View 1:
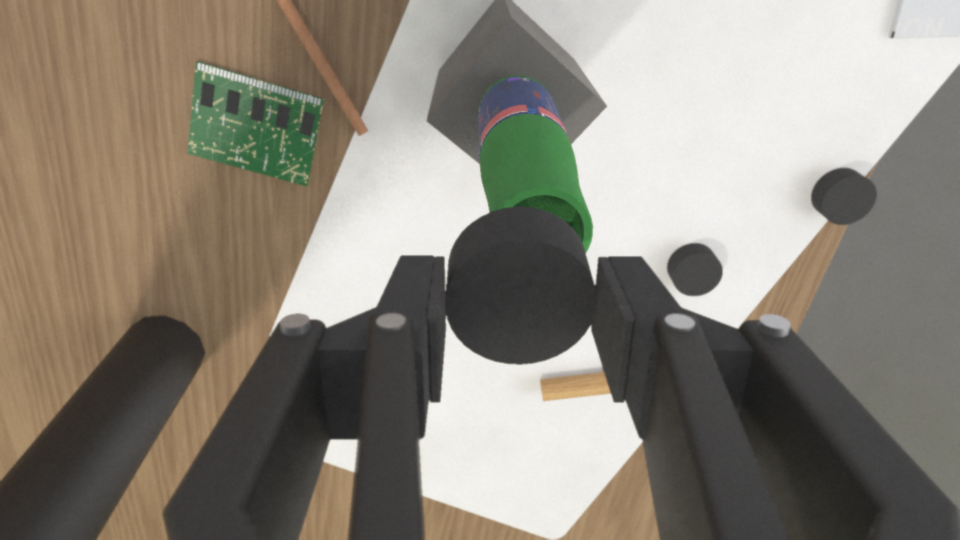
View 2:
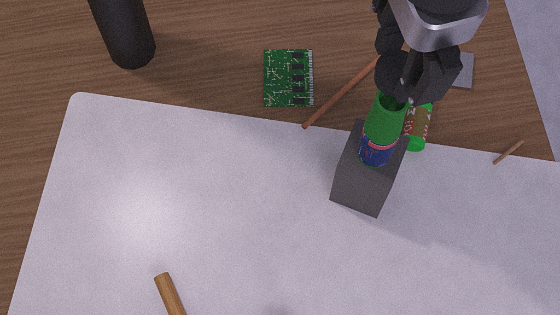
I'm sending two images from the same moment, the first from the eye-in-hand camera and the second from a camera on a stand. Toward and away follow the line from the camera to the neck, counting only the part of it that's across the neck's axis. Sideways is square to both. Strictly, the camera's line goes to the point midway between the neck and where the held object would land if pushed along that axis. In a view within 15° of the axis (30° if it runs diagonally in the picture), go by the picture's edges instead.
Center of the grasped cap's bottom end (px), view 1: [517, 268]
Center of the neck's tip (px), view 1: [541, 234]
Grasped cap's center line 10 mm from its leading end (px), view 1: [519, 293]
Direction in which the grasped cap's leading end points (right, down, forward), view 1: [0.00, -0.53, 0.85]
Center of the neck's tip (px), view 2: [392, 98]
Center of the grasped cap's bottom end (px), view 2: [395, 77]
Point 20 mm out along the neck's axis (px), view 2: [396, 87]
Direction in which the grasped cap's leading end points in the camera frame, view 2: [0.05, 0.34, 0.94]
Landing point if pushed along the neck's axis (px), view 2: [391, 89]
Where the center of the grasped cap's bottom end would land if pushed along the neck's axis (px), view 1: [512, 229]
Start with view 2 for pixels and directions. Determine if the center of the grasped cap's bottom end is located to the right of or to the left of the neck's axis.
Left
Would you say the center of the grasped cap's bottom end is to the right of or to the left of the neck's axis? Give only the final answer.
Left
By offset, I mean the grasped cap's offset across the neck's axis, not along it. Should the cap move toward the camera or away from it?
toward
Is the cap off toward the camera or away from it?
away
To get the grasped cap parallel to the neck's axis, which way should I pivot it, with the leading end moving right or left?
Left
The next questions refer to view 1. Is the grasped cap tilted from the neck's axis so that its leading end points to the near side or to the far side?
Near side
